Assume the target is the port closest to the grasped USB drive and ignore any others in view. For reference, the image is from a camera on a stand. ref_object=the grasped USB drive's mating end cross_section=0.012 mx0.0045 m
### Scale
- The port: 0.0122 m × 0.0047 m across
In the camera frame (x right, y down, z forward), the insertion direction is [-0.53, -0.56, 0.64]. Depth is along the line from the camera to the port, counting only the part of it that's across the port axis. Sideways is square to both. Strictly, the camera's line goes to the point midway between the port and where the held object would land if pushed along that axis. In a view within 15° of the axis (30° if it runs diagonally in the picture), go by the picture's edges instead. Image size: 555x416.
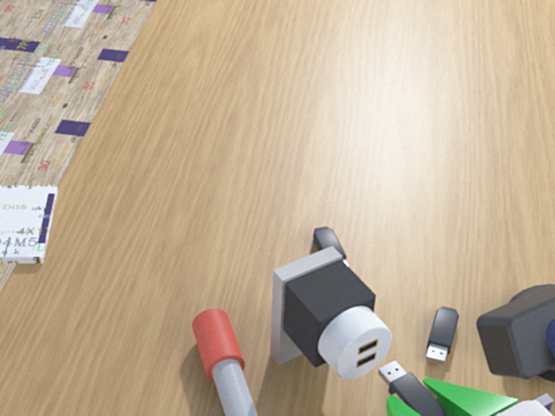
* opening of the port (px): (368, 346)
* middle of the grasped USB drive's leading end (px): (386, 366)
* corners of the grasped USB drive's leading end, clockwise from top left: (378, 368), (395, 360), (394, 365), (377, 373)
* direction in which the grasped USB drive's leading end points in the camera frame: [-0.53, -0.58, 0.62]
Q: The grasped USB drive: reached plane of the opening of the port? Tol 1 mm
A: no
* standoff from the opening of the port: 17.7 mm
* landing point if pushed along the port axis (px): (368, 346)
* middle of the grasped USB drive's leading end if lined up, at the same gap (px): (386, 366)
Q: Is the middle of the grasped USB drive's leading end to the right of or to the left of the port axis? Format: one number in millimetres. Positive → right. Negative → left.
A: 0.0
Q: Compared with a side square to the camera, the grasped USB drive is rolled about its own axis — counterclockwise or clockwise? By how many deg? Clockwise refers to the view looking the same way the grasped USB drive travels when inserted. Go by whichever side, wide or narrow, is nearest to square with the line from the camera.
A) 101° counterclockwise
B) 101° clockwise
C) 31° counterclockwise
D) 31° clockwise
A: D
